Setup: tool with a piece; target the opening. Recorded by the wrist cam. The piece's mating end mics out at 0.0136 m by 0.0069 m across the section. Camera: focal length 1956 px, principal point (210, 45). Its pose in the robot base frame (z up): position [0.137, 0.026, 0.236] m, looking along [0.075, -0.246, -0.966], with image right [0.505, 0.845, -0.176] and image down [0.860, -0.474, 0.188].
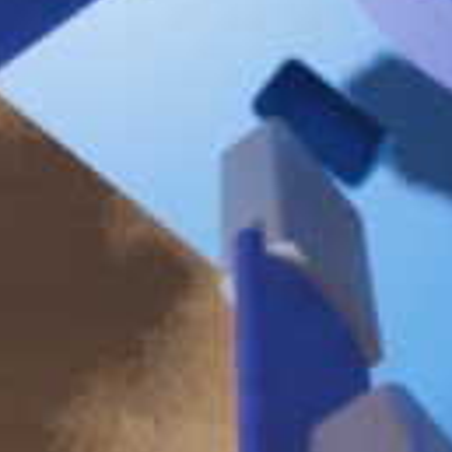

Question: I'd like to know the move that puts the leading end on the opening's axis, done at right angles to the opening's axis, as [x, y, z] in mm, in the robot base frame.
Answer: [-0.1, -0.1, 0.0]

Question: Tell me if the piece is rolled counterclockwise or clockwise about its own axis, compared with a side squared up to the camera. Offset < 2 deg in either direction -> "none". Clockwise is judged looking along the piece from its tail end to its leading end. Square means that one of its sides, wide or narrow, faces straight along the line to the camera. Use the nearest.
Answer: counterclockwise

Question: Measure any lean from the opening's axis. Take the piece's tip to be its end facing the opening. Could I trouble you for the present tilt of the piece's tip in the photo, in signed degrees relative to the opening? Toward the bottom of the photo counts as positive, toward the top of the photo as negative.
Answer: -11.0°

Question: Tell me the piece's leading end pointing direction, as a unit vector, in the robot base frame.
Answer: [-0.25, -0.05, -0.97]

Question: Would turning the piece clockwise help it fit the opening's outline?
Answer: No.

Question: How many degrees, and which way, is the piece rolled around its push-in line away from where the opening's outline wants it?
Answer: 15.5° clockwise.

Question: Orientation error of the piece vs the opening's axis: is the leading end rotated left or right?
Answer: left

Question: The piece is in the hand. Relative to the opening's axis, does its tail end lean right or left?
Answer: right
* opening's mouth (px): (323, 124)
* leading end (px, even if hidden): (291, 186)
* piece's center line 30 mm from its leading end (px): (306, 362)
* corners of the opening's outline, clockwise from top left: (291, 54), (399, 139), (354, 193), (247, 108)
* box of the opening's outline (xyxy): [247, 54, 399, 193]
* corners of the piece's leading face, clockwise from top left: (217, 155), (276, 113), (363, 216), (305, 256)
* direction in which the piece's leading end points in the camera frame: [0.00, -0.37, 0.93]
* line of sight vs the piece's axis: 26.2 deg

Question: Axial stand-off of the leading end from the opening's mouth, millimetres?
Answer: Hard to tell when looking along the axis: about 18 to 39 mm. A look from the side would help.
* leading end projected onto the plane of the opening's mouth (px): (323, 124)
